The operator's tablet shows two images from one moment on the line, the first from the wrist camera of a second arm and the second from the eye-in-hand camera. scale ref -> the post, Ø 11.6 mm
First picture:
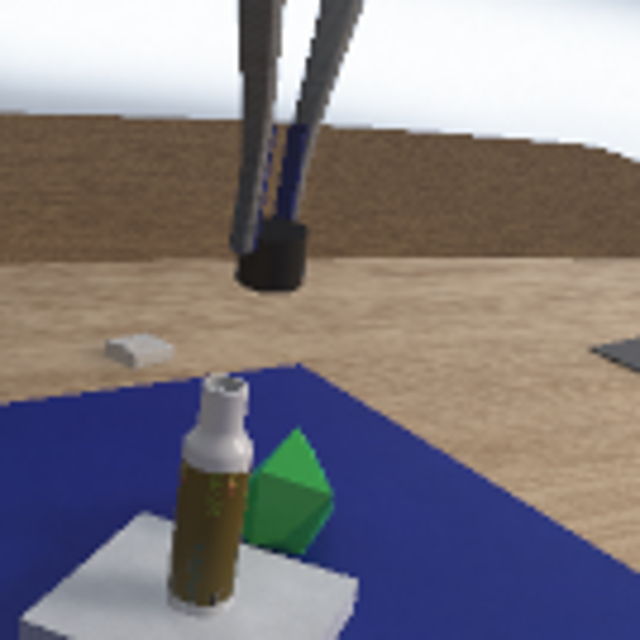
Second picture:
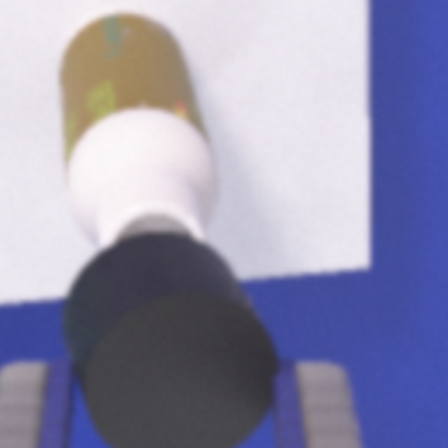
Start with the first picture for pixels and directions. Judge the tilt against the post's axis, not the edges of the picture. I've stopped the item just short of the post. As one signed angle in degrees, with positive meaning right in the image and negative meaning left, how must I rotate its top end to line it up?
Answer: 3°

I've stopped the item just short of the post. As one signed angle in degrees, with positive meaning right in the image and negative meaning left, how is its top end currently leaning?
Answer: -3°

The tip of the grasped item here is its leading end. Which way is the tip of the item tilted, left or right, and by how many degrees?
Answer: Right, 3 degrees

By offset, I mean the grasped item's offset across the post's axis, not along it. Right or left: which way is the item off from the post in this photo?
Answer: It's off to the right.

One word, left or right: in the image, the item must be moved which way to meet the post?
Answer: left

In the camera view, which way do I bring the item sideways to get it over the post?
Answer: To the left

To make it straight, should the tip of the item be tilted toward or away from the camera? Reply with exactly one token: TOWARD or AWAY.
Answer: TOWARD

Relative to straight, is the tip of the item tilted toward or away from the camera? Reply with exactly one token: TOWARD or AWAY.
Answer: AWAY

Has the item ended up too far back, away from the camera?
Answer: No

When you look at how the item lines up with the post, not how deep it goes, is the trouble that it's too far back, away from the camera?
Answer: No

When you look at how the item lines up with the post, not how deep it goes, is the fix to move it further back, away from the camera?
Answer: Yes
